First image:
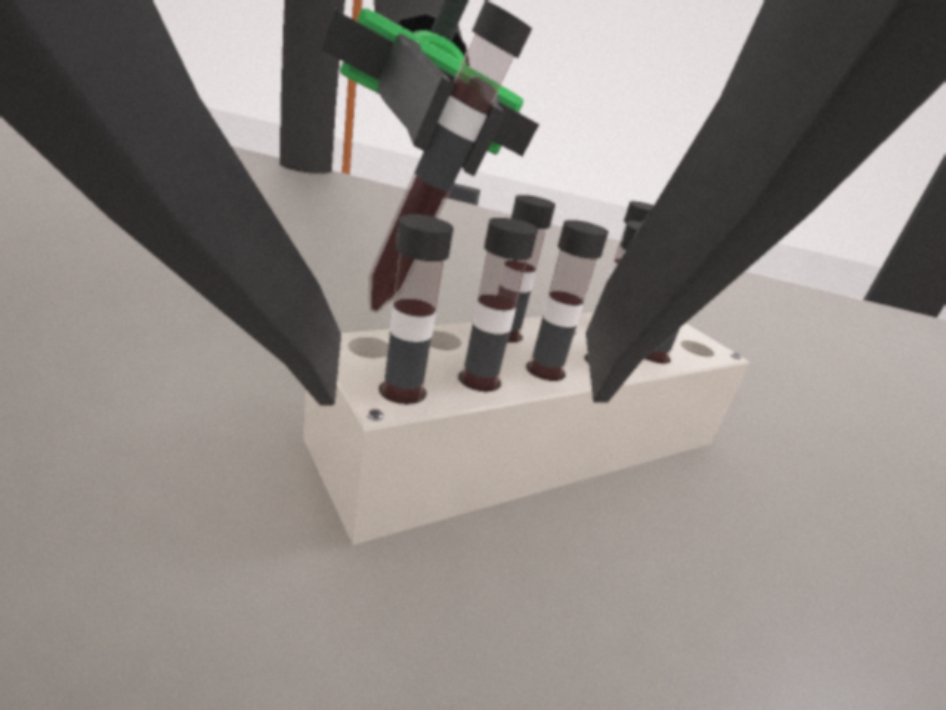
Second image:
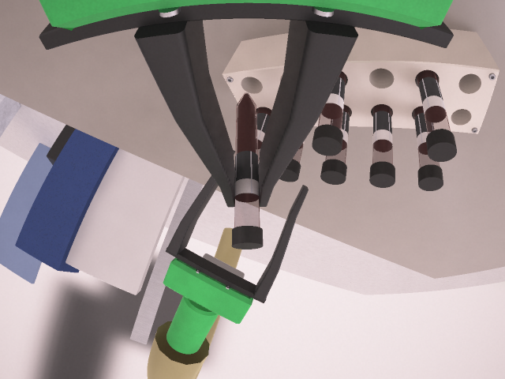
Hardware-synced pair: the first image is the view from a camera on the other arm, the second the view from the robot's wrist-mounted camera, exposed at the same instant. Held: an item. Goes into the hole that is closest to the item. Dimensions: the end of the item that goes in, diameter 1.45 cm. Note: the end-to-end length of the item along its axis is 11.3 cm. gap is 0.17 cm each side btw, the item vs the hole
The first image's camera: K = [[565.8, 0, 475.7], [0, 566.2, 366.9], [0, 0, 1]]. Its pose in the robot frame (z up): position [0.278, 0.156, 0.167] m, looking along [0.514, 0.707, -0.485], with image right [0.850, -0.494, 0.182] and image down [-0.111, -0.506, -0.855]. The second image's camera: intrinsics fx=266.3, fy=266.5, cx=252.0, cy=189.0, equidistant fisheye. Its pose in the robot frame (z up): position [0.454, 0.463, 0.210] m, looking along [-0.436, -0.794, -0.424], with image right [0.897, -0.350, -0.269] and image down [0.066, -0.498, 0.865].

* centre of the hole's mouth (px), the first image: (370, 347)
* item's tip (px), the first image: (373, 310)
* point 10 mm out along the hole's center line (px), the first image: (372, 325)
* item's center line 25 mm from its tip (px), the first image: (398, 256)
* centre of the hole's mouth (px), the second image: (251, 85)
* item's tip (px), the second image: (246, 94)
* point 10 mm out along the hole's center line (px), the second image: (248, 93)
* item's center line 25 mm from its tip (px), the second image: (246, 119)
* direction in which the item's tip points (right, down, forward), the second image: [-0.02, -0.91, 0.42]
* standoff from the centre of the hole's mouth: 14.8 mm
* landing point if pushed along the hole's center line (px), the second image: (251, 82)
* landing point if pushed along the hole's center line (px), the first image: (370, 342)
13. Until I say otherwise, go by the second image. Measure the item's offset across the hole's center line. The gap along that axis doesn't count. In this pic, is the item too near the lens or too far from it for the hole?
Too near
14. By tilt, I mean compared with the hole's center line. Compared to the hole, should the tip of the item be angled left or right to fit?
Right.
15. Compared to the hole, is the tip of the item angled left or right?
Left.
